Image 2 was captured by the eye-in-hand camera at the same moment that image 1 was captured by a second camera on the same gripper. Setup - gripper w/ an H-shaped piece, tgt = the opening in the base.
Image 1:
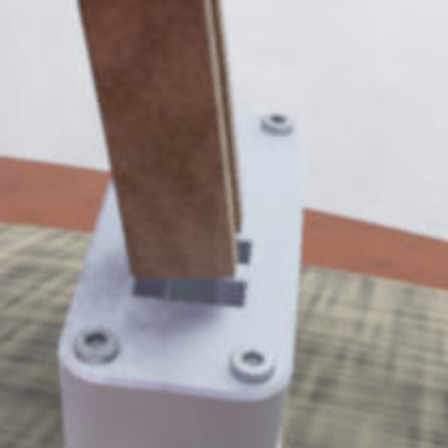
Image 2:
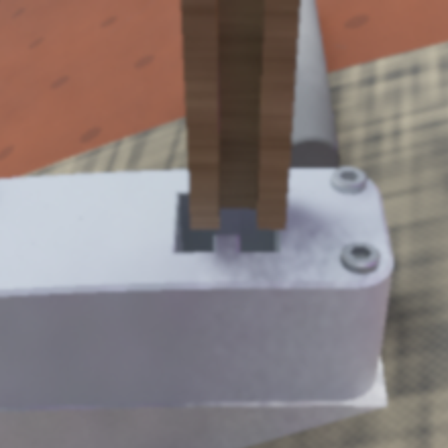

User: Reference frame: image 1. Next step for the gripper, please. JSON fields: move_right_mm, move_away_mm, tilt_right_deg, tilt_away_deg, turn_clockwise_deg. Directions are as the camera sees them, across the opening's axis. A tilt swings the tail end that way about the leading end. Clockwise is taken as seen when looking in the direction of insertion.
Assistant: {"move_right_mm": 0.7, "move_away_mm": 1.9, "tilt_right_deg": 9, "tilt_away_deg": 0, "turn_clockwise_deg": 0}

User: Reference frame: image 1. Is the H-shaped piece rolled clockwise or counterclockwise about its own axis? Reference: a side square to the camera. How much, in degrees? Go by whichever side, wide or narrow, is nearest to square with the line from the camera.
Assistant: 12 degrees clockwise
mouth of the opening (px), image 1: (193, 265)
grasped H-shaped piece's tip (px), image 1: (189, 250)
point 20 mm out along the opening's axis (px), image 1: (200, 154)
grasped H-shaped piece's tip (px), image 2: (238, 200)
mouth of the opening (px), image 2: (226, 219)
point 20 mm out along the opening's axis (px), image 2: (224, 116)
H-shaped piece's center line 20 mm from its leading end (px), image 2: (239, 104)
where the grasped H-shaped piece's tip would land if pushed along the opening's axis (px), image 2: (238, 221)
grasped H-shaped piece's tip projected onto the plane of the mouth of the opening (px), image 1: (188, 273)
